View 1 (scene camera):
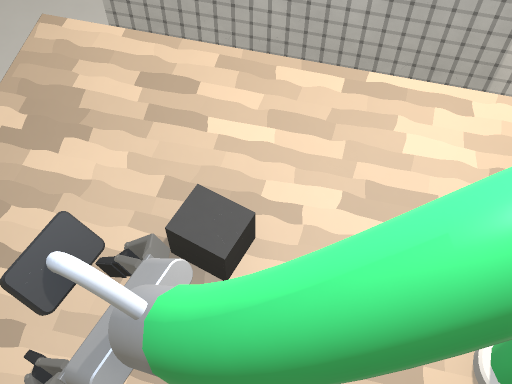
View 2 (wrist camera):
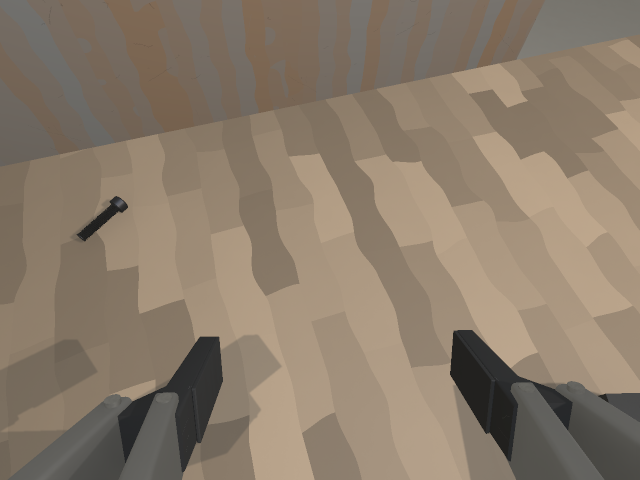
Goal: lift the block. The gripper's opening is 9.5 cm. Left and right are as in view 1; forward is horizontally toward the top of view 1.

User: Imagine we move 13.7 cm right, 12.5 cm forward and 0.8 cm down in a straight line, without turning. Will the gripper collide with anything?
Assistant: No
